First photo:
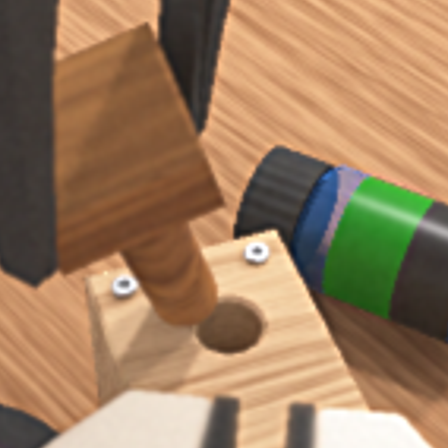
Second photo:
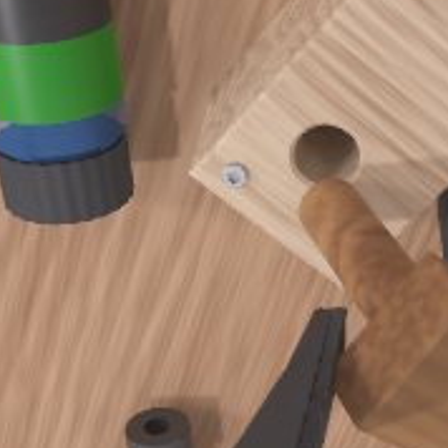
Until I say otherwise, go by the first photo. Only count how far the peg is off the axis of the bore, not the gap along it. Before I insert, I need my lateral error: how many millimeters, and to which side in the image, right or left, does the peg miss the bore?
7 mm, left
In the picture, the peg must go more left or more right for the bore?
More right
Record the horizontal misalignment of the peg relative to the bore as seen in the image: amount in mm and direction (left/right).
7 mm left
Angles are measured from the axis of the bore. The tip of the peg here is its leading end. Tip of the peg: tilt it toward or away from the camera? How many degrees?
Toward, 18.2°
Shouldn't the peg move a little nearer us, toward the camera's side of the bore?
Yes
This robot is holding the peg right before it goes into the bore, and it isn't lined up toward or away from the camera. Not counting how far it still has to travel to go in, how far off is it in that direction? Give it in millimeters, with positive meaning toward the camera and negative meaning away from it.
-4 mm
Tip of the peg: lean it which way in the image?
Left
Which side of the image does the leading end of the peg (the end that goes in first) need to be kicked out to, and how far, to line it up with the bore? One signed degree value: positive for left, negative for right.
11.2°
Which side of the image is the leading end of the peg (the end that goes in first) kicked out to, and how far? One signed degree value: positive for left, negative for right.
-11.2°
